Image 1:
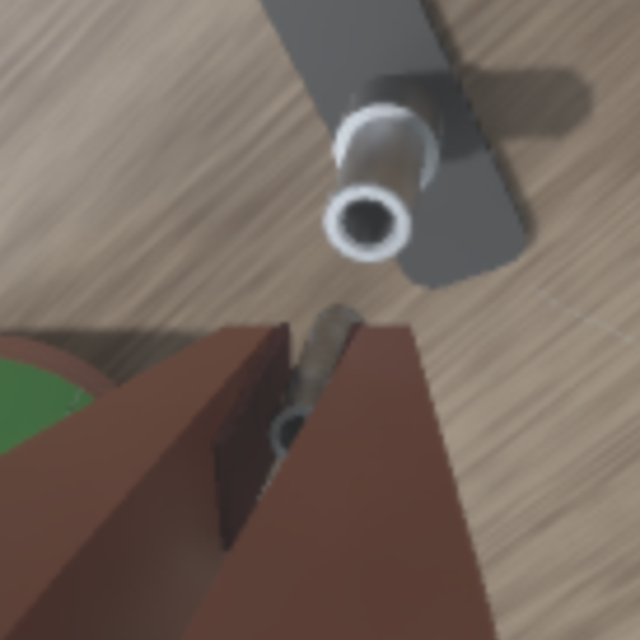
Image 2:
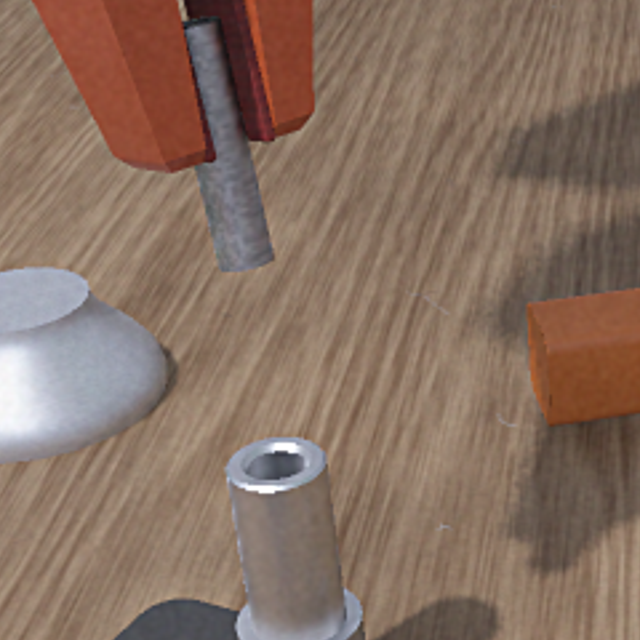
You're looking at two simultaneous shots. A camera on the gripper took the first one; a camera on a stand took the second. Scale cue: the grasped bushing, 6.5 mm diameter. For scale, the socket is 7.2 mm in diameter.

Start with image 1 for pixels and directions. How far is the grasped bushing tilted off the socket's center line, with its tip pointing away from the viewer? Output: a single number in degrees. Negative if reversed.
+11

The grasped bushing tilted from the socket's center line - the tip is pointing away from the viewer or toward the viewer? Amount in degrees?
away, 11 degrees
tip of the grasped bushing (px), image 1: (339, 330)
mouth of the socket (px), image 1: (367, 224)
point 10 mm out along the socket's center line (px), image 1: (357, 260)
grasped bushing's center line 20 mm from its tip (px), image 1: (312, 403)
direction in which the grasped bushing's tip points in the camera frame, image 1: [-0.02, -0.28, 0.96]
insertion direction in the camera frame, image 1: [0.00, -0.46, 0.89]
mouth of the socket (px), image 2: (275, 461)
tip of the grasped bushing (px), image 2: (246, 263)
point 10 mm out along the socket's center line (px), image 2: (265, 390)
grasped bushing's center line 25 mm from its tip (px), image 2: (195, 43)
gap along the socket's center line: 26.8 mm
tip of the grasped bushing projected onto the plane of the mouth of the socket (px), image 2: (276, 460)
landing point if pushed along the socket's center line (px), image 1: (367, 224)

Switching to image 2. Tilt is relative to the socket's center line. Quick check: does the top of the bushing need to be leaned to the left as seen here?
No.

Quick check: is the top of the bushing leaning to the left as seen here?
Yes.
